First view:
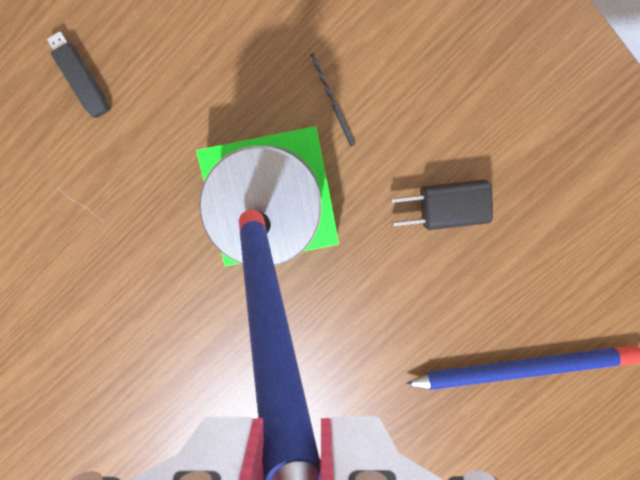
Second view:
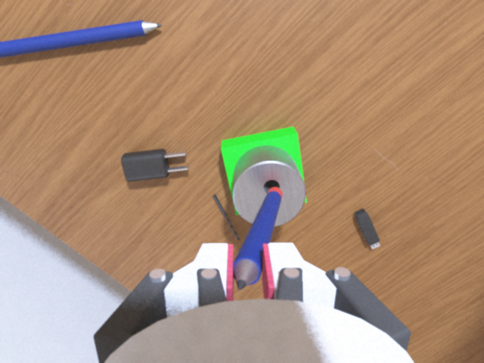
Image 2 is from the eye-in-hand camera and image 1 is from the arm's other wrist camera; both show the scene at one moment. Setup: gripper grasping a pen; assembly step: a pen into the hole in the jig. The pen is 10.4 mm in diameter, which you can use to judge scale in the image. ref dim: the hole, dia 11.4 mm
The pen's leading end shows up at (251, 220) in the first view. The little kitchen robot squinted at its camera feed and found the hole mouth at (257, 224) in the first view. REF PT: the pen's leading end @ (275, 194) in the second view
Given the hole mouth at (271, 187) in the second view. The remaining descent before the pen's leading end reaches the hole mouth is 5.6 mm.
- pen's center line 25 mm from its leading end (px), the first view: (255, 245)
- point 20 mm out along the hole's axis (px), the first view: (251, 233)
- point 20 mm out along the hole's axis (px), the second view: (274, 199)
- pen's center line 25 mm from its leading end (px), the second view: (271, 202)
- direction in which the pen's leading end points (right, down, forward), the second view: [0.17, -0.18, 0.97]
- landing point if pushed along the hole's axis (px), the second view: (274, 190)
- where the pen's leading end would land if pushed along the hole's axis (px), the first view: (252, 218)

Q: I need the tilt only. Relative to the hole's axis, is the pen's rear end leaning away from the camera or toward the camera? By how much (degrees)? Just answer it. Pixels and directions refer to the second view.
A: toward, 15 degrees

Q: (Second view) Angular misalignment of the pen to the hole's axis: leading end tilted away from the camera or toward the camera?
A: away

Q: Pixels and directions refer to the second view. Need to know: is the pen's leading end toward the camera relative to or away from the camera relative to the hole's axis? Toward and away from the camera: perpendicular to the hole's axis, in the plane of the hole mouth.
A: away

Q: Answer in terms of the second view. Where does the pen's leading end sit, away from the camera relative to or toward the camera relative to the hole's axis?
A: away
